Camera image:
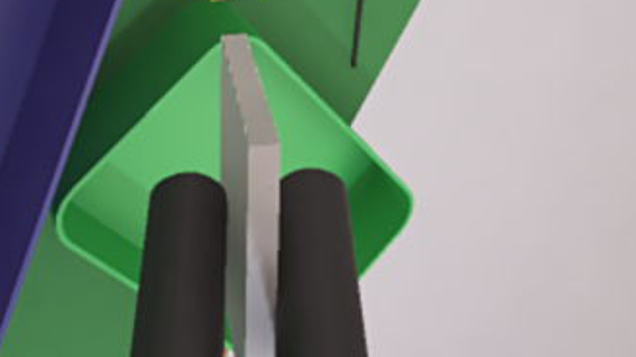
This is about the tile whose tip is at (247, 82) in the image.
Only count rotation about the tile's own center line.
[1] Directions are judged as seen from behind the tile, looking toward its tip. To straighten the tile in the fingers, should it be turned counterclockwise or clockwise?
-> Counterclockwise
